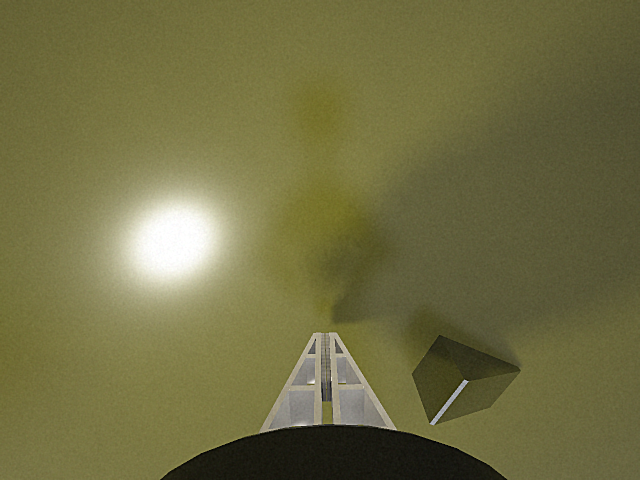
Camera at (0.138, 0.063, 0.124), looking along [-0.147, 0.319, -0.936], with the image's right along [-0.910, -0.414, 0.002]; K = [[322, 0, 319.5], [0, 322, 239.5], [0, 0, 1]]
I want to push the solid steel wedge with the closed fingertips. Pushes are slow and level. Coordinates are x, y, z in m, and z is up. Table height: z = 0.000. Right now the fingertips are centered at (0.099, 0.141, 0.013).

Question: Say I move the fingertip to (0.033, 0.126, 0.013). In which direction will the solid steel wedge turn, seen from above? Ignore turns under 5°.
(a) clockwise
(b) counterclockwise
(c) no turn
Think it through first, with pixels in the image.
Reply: The push goes from (325, 341) to (479, 368).
In the image, it goes mostly right.
The center of mass is at (462, 381). Projected to the push's height, it's at (465, 387).
The push's line passes above the center of mass.
Pushing right, above the center of mass, turns it clockwise.
Answer: a
